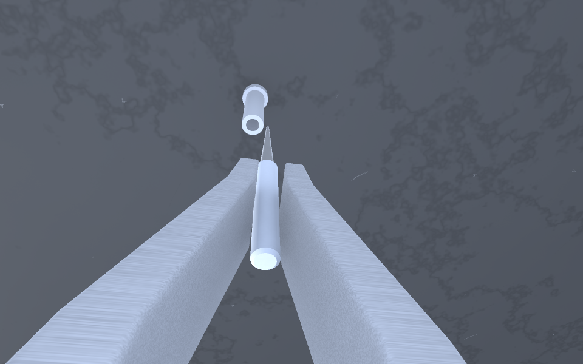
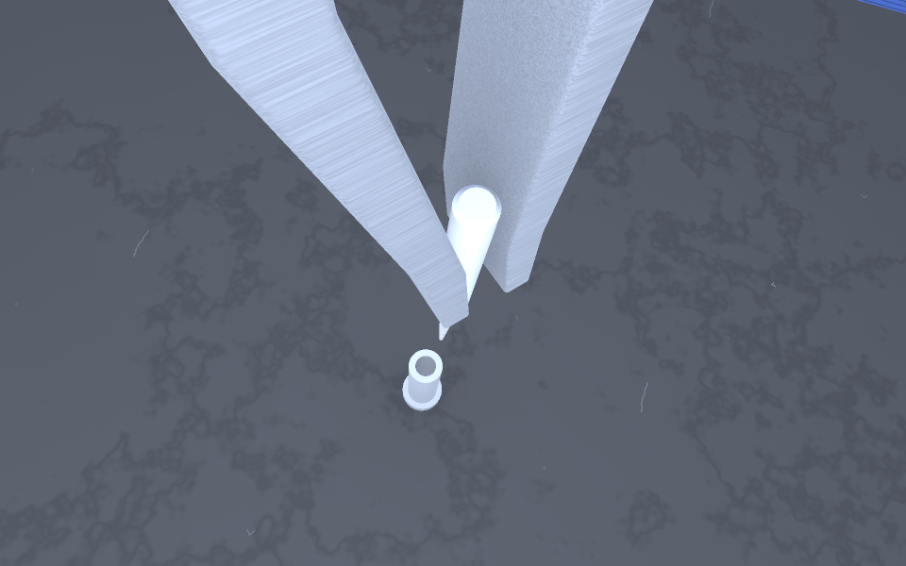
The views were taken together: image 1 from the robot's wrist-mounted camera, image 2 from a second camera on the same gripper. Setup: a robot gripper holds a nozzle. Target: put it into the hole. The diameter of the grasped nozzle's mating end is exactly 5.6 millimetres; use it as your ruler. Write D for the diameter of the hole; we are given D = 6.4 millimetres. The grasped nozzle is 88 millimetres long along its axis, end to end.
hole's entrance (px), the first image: [252, 125]
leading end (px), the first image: [267, 127]
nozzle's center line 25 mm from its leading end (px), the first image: [267, 152]
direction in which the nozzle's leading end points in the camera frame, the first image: [-0.05, -0.53, 0.85]
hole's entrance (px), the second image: [425, 366]
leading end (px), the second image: [441, 338]
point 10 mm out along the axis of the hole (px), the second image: [426, 358]
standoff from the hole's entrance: 0.0088 m
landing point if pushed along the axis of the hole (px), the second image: [439, 345]
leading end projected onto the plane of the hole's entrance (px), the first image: [267, 120]

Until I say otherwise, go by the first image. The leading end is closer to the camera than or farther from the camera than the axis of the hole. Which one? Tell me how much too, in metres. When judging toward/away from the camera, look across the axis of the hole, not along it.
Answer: 0.0030 m closer

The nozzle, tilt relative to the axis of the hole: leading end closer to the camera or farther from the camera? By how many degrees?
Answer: 1° closer

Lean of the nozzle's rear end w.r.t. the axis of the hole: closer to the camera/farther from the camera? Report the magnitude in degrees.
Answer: 1° farther

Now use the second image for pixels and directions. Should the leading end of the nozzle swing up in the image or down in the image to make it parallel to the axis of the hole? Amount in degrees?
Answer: 1° down

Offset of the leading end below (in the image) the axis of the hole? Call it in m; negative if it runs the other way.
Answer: -0.0065

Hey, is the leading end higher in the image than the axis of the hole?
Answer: yes
